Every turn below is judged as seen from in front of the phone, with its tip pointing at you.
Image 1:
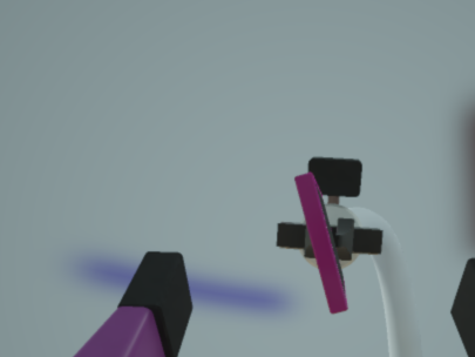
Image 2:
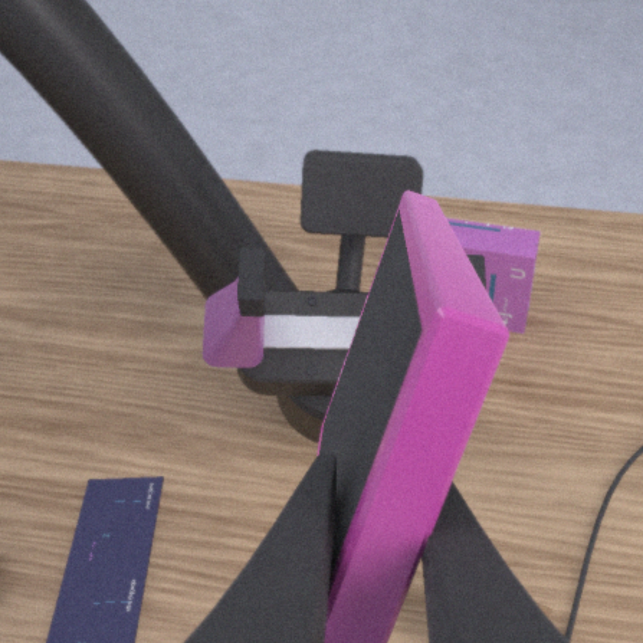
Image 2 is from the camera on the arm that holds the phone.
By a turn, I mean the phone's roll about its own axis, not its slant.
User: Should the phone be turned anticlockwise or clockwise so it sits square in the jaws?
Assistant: Clockwise
